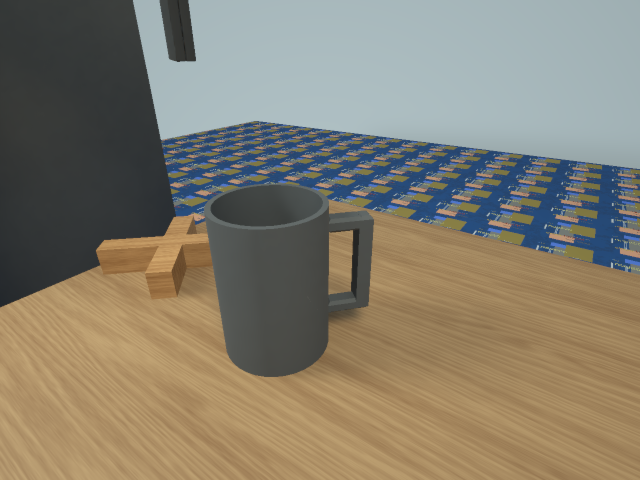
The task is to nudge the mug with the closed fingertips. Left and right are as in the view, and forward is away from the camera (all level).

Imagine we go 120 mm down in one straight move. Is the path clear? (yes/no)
yes
